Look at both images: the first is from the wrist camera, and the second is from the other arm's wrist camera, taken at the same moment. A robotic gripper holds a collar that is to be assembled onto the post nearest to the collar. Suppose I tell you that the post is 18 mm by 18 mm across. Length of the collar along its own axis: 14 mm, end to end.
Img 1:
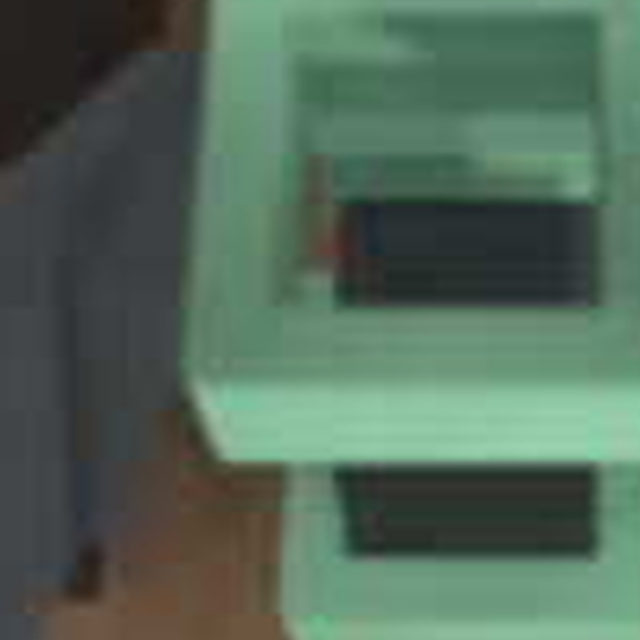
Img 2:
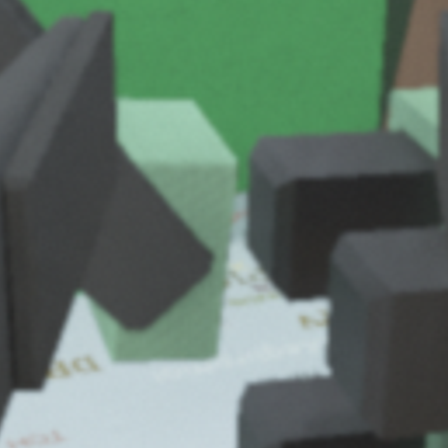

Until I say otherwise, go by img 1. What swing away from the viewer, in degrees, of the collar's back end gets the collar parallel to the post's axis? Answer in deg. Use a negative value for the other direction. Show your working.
If it were straight, the collar would be seen about 26° from end-on
It's seen about 23° from end-on
Its back end leans 26 - 23 = 3° toward the viewer, so its leading end points away from the viewer
=> 3
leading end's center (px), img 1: (448, 249)
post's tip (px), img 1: (464, 305)
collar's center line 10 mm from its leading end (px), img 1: (442, 183)
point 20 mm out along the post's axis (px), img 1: (454, 162)
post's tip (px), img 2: (259, 218)
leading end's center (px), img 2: (204, 225)
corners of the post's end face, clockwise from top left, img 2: (249, 154), (275, 187), (270, 284), (244, 246)
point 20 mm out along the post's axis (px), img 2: (117, 227)
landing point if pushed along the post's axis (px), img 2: (261, 221)
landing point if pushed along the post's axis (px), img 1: (452, 302)
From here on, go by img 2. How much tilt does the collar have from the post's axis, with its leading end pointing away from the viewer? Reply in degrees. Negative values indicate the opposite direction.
1
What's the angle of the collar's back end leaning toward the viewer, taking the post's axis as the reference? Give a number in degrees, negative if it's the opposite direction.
1
